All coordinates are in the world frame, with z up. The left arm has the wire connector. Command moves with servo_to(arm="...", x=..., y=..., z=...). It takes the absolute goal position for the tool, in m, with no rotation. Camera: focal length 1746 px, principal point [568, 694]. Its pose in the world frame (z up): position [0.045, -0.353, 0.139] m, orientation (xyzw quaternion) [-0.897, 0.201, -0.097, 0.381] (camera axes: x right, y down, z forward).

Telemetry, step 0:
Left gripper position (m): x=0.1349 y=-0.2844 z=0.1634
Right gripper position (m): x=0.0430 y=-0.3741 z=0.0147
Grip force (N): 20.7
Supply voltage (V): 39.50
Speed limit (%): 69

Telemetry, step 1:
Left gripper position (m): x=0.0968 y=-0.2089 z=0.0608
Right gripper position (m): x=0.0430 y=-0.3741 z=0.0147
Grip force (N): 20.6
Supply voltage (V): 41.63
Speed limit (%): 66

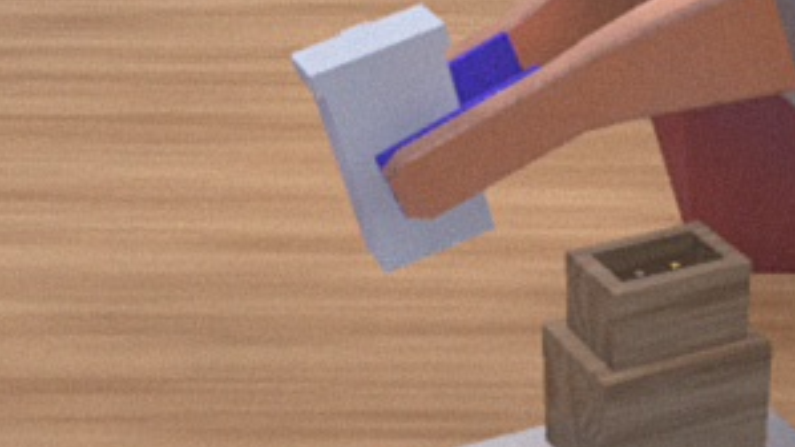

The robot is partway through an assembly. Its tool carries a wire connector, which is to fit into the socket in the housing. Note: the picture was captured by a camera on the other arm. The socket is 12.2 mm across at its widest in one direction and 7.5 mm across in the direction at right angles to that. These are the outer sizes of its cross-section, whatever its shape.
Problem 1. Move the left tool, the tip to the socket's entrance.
servo_to(arm="left", x=0.1224, y=-0.2084, z=0.0529)

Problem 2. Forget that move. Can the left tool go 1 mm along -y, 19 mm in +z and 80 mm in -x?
servo_to(arm="left", x=0.0168, y=-0.2099, z=0.0798)

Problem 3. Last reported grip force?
20.6 N
